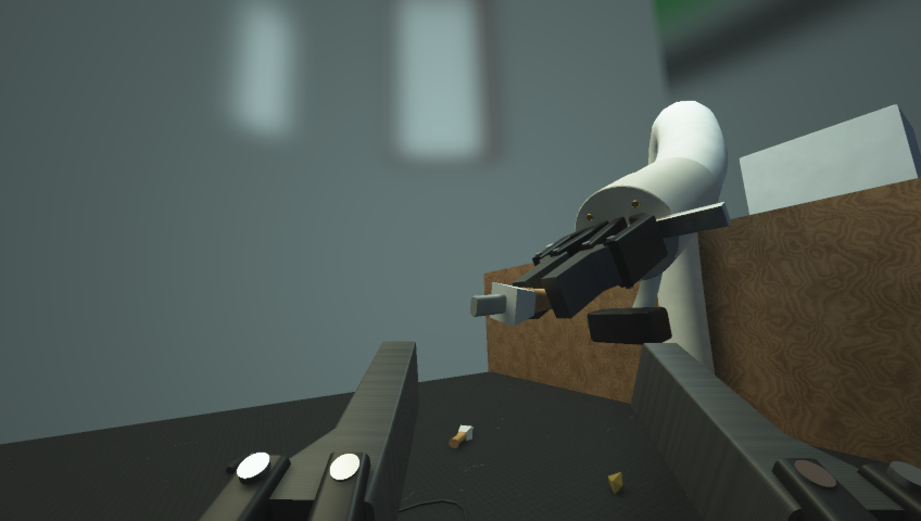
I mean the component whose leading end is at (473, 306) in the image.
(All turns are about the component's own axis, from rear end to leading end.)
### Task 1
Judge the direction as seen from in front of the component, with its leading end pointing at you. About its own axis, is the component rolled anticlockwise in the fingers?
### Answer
no

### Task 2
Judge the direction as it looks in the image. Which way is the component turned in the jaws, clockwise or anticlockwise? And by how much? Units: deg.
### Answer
clockwise, 15 deg

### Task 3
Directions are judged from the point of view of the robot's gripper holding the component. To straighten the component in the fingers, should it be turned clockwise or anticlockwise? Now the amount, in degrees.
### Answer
clockwise, 15 deg

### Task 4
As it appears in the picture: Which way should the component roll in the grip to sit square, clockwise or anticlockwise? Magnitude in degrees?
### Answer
anticlockwise, 15 deg
